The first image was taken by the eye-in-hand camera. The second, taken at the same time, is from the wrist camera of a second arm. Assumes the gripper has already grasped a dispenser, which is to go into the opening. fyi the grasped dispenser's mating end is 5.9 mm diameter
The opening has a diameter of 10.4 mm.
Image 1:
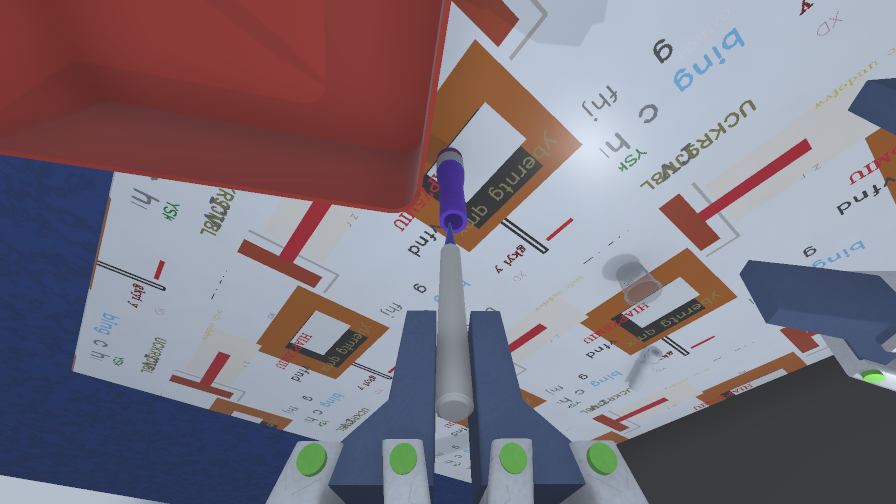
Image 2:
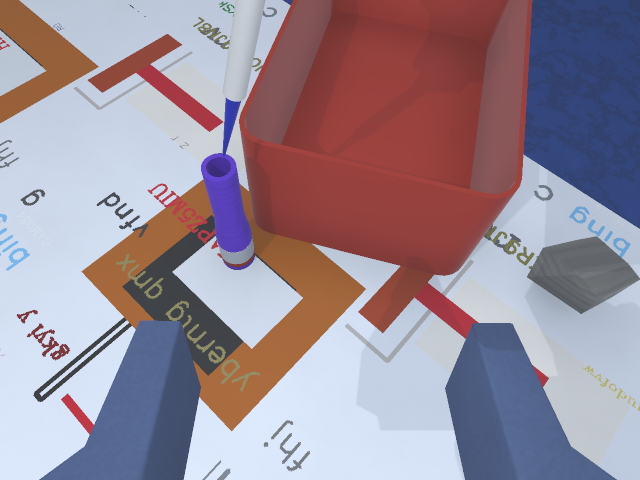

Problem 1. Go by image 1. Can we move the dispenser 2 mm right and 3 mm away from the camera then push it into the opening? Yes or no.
No. Swing the dispenser's tail end 13° away from the camera, pivoting on its tip. Then make that move, and push it straight in.

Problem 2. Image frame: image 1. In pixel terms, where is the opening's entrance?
(453, 221)

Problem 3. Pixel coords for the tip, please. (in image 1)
(449, 223)

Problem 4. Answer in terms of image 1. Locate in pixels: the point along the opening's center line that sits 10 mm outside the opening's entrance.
(454, 232)

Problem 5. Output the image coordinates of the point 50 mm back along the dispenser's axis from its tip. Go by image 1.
(450, 269)

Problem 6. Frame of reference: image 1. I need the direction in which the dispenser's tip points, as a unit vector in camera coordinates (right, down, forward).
[0.00, -0.42, 0.91]

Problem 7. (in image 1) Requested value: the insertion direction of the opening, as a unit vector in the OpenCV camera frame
[-0.02, -0.61, 0.79]

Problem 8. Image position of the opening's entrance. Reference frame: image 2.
(218, 166)

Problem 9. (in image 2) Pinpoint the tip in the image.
(223, 155)

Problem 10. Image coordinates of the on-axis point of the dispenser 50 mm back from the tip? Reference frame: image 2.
(240, 59)

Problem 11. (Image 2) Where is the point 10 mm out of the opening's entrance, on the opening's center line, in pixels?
(215, 151)

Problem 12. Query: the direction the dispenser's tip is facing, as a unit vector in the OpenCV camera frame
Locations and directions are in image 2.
[-0.28, 0.46, 0.84]

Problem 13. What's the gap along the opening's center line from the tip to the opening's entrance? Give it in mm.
6 mm

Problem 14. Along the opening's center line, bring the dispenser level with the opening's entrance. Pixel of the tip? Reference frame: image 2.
(225, 163)

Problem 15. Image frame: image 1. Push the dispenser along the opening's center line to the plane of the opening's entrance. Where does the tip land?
(449, 217)
